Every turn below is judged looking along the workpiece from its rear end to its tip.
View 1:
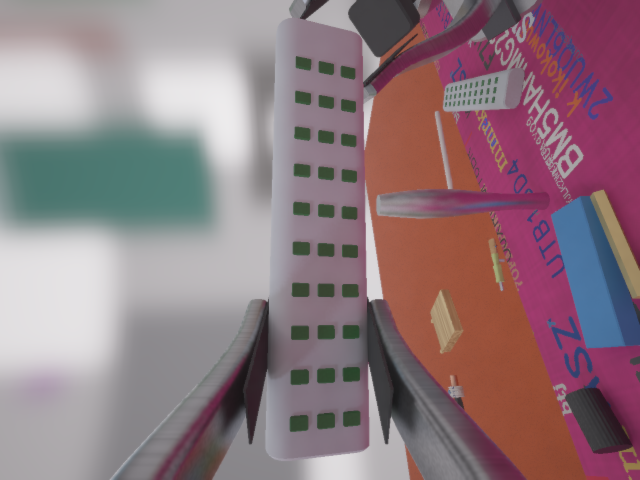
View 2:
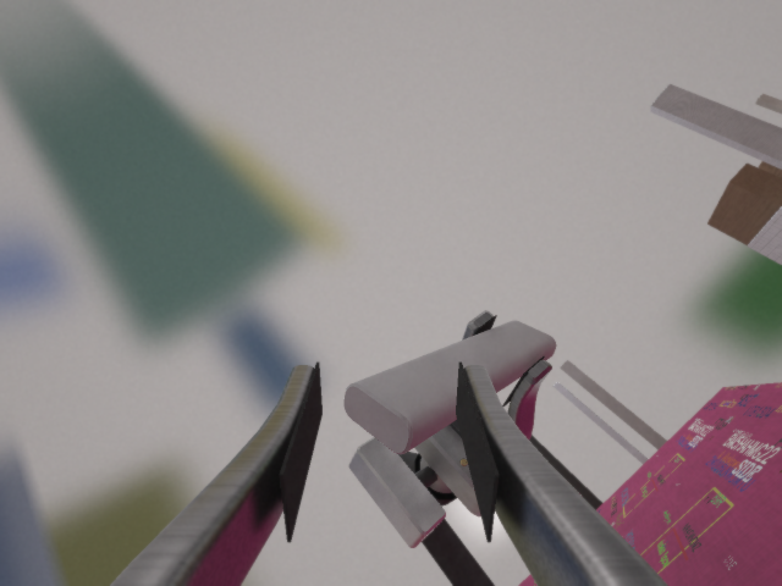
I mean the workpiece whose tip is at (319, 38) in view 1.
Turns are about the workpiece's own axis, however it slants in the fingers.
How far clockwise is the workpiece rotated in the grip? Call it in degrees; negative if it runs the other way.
16.4

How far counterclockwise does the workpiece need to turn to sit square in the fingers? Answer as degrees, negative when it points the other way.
16.4
